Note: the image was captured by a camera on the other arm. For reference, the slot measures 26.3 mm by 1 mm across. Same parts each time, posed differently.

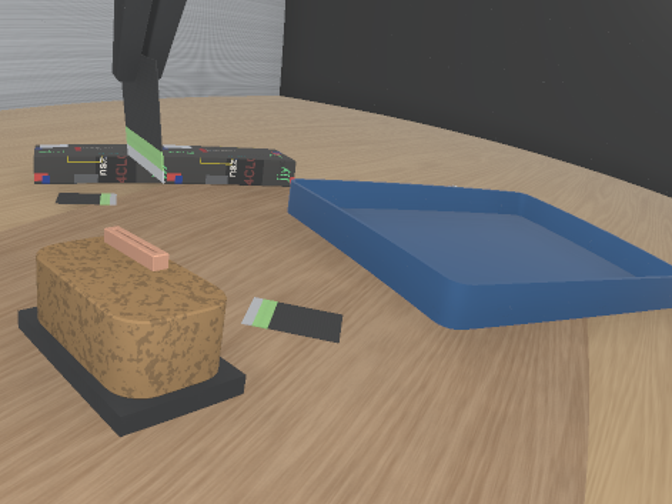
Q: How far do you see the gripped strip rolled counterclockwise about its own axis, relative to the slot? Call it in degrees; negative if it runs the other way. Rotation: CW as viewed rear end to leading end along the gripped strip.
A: -8
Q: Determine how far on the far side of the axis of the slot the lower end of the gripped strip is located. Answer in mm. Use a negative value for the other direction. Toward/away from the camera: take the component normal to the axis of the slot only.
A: 0
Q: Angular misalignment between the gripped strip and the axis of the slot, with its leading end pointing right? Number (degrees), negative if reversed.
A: 6
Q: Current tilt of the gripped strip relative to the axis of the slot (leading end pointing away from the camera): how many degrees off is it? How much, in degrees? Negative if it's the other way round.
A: 13

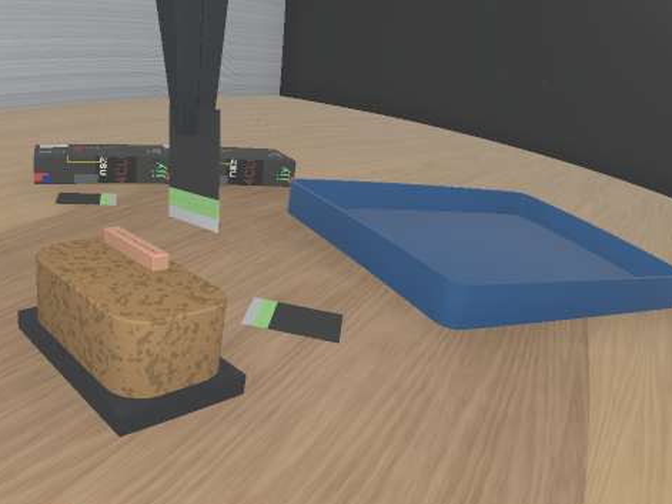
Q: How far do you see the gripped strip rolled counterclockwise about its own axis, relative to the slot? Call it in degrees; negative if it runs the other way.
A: 0
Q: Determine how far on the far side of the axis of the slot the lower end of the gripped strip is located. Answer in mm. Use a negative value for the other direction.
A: 0
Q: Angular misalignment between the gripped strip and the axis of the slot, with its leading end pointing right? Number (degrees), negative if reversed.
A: 3
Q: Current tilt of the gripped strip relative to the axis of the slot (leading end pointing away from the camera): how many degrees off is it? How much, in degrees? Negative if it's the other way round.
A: -3

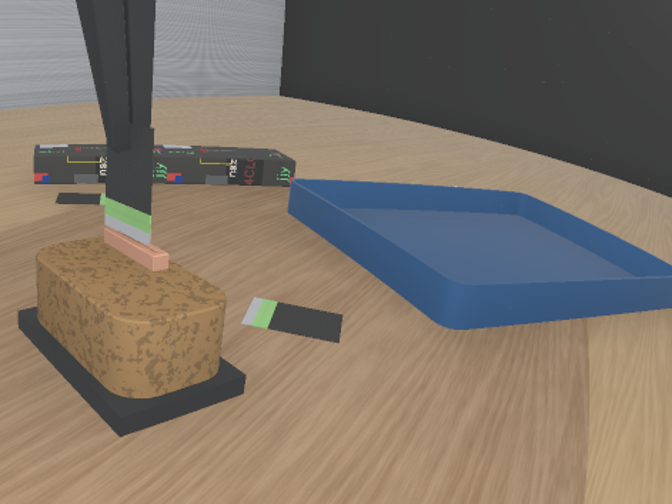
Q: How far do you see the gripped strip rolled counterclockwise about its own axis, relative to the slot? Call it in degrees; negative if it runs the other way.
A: 3
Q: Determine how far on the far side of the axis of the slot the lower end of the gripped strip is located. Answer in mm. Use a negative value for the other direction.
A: 4
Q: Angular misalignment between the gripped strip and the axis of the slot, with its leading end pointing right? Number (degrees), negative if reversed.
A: 0
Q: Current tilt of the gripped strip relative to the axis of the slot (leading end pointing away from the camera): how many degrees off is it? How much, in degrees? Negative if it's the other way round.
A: 0

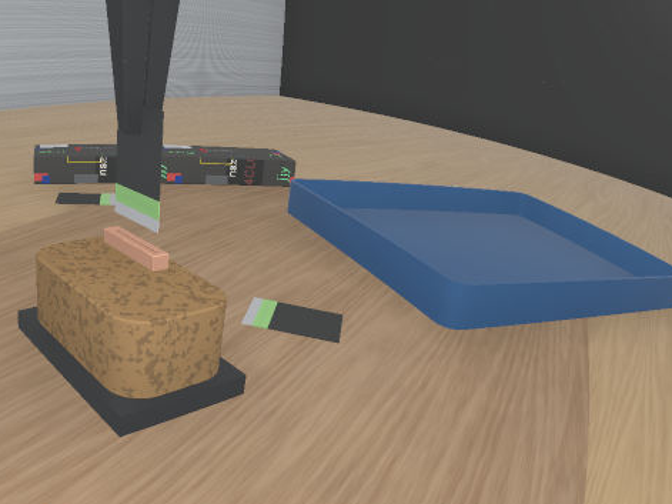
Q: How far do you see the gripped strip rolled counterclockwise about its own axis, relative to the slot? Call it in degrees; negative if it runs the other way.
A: 0
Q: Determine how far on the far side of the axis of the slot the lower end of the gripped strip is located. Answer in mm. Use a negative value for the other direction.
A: 0
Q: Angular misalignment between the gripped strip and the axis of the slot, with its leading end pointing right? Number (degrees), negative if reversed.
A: 0
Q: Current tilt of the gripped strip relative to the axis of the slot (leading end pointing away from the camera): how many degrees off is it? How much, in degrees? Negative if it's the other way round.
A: 0

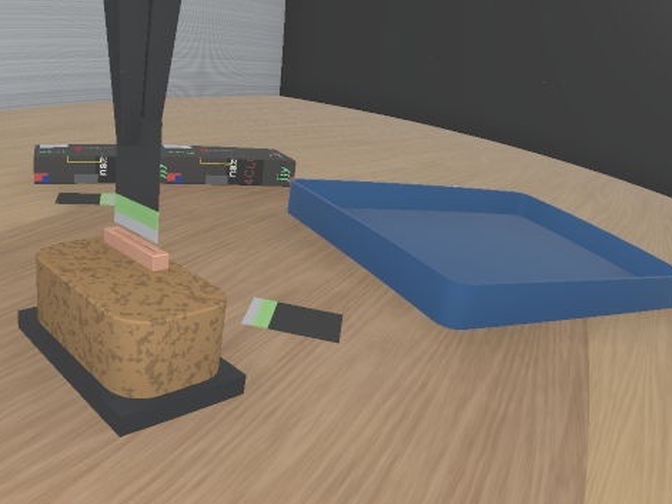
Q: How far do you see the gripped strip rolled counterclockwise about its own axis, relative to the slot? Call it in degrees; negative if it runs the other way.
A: 0
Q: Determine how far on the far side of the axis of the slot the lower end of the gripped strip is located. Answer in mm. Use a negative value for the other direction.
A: 0
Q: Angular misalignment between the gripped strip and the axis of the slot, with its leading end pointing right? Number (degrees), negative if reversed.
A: 0
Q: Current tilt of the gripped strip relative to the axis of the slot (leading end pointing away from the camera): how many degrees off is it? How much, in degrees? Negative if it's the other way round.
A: 0

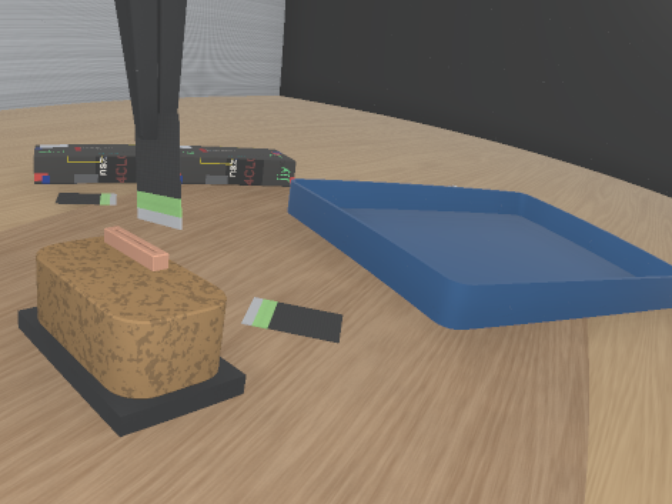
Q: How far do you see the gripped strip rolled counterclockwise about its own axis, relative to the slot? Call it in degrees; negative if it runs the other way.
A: 1
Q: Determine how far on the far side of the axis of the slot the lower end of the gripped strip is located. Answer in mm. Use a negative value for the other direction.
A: 10
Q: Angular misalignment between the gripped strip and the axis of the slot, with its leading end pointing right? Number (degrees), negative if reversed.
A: 4
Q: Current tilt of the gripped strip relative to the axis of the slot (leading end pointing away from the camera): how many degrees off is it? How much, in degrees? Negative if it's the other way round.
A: -6
